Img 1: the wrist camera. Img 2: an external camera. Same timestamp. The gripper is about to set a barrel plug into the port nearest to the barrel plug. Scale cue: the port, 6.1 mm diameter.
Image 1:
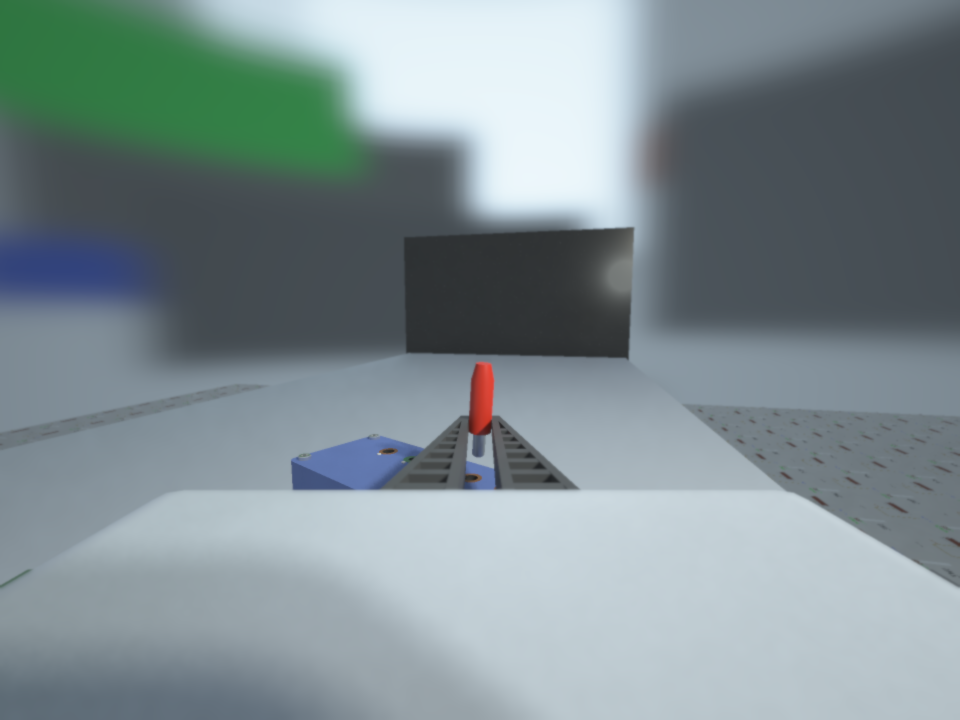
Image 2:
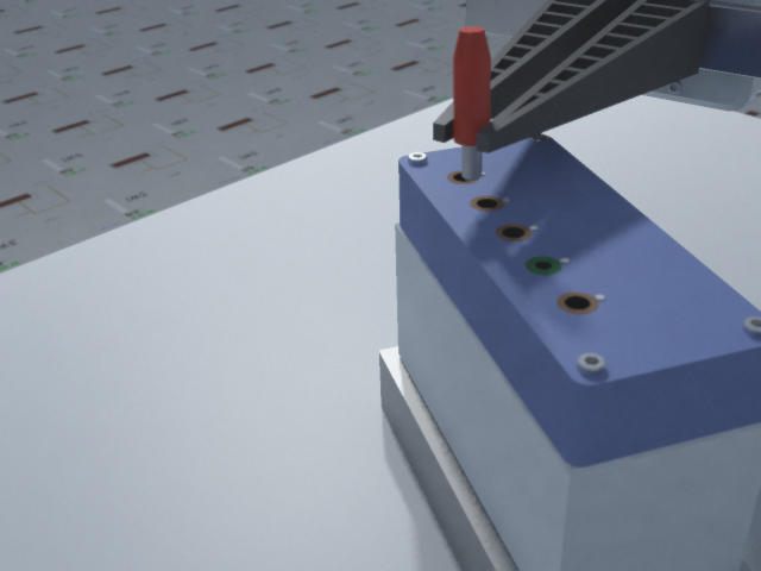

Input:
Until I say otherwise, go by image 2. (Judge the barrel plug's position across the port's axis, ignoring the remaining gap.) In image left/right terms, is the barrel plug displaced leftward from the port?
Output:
Yes
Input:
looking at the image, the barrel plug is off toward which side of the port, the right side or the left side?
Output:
the left side
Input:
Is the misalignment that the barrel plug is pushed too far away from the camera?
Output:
No
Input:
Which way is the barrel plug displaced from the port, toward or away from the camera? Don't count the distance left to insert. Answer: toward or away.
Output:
toward
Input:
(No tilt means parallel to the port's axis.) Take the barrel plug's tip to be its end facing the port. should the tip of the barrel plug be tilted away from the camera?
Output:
yes
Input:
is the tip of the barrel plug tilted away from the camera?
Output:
no
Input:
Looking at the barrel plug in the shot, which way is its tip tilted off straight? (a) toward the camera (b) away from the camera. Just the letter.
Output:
a
